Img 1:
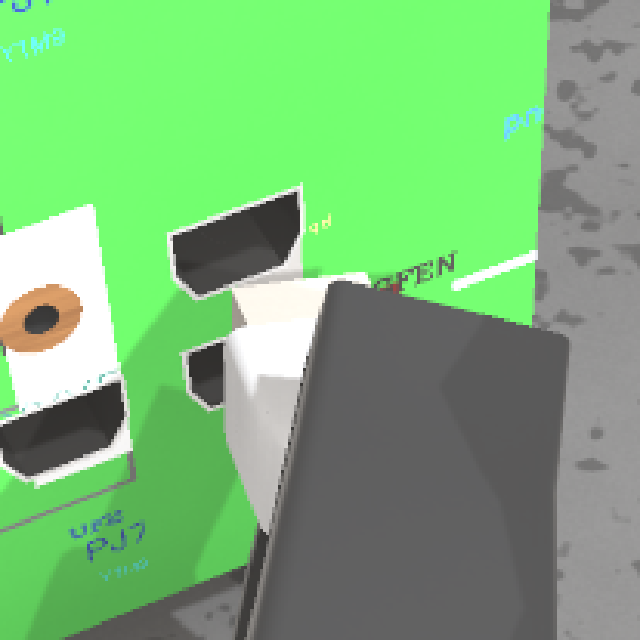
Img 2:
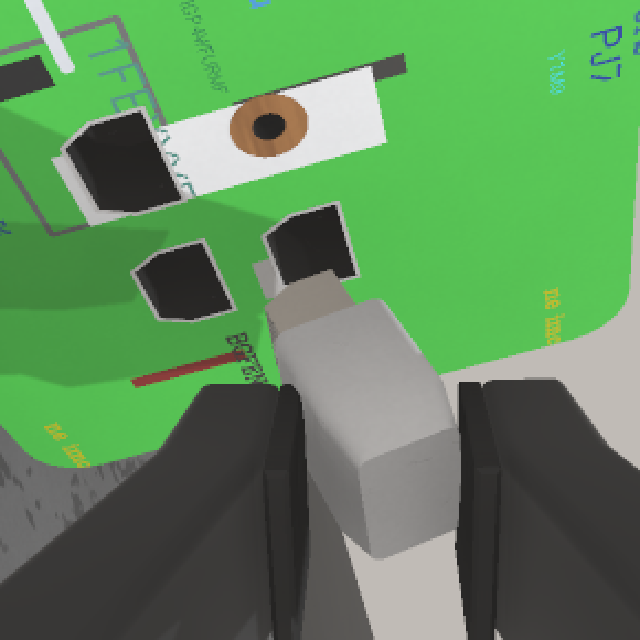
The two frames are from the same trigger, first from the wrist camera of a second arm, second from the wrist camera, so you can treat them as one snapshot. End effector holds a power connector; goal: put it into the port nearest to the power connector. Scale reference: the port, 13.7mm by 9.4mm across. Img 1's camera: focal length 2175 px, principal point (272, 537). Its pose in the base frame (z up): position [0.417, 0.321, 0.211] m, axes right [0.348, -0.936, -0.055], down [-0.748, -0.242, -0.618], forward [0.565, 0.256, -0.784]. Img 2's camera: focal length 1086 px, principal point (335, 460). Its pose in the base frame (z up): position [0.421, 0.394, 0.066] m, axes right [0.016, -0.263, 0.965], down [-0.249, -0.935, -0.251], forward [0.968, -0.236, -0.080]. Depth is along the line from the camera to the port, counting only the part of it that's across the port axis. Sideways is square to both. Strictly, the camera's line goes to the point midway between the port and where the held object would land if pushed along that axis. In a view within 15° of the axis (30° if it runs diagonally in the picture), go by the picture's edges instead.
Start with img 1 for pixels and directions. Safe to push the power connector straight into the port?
Not yet. Tilt the power connector's rear end 4.3° right and 17.5° farther from the camera, pivoting on its tip. Turn it 8.0° counterclockwise, as seen from its rear end. Move the power connector 0.9 mm left and 3.5 mm closer to the camera. Then push it straight in.
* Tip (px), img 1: (297, 319)
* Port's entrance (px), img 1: (238, 247)
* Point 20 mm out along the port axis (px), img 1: (325, 377)
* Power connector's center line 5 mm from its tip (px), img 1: (309, 344)
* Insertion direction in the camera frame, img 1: [-0.42, -0.70, 0.58]
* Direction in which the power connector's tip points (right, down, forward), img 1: [-0.23, -0.57, 0.79]
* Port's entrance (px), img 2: (310, 251)
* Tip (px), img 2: (303, 322)
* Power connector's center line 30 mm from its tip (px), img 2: (405, 483)
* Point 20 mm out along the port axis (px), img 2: (338, 377)
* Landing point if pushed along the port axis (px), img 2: (292, 267)
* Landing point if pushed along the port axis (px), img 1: (258, 261)
